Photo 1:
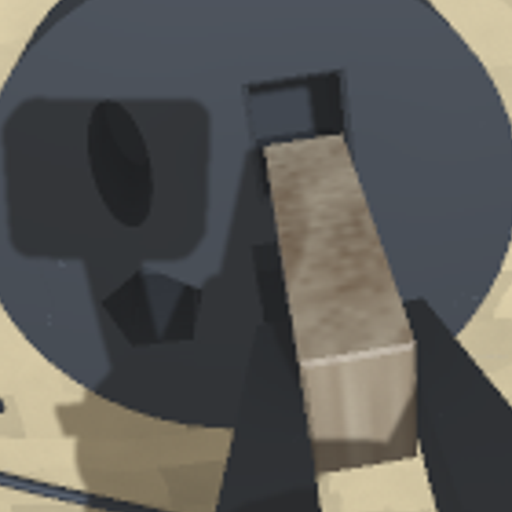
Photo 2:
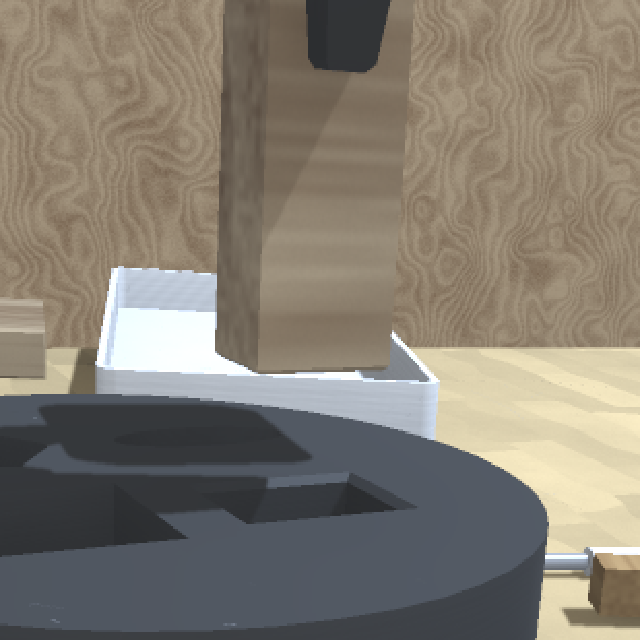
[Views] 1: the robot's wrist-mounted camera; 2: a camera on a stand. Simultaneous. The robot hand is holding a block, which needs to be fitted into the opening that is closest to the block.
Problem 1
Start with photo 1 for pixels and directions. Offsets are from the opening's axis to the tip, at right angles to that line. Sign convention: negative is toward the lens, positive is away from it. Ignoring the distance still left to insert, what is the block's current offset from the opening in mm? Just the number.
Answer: 0.8
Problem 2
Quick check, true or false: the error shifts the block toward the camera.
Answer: False
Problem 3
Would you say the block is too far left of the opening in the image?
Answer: Yes
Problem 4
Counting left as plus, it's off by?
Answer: 1.2 mm
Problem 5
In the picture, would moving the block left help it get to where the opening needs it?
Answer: No
